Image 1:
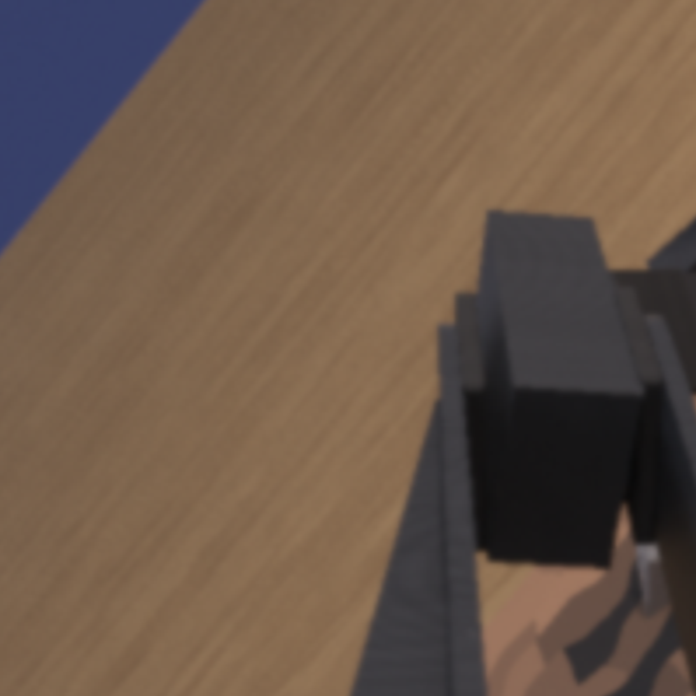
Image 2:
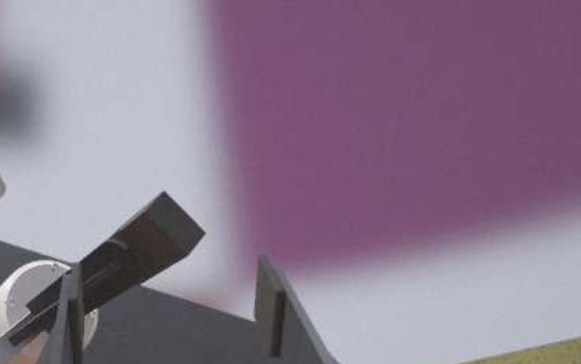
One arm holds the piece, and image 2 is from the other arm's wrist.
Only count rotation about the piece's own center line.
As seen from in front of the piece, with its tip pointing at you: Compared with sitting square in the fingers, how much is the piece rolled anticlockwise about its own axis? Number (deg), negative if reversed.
7
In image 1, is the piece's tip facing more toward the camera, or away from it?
Away
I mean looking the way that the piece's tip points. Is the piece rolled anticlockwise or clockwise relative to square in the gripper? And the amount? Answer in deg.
7° clockwise
